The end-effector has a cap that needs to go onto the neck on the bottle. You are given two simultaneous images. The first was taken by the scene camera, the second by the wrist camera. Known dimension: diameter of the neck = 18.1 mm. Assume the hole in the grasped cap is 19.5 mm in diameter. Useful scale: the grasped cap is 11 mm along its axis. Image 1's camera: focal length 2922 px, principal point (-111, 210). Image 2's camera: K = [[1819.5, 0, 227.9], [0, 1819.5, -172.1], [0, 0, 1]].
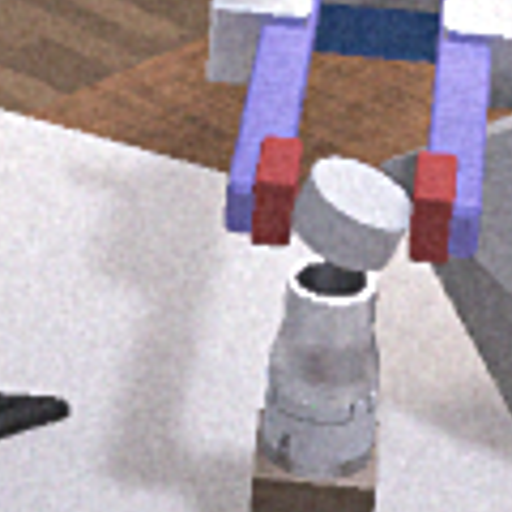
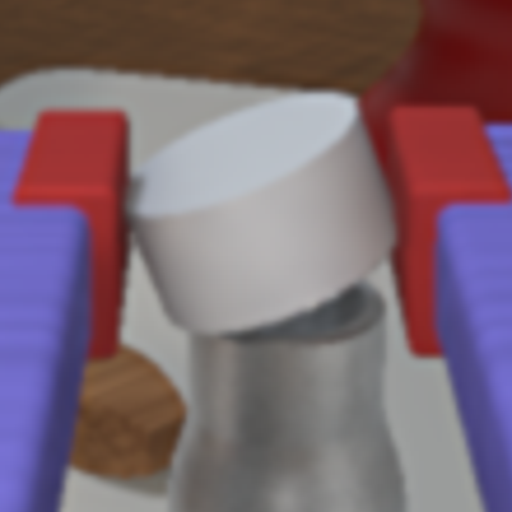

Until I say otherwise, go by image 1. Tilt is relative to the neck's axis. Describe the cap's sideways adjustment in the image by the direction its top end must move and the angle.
Left, 21°
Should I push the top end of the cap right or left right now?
Left
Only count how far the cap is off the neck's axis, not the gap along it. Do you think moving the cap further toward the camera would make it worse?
No
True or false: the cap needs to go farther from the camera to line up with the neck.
False
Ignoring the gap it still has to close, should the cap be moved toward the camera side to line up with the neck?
Yes
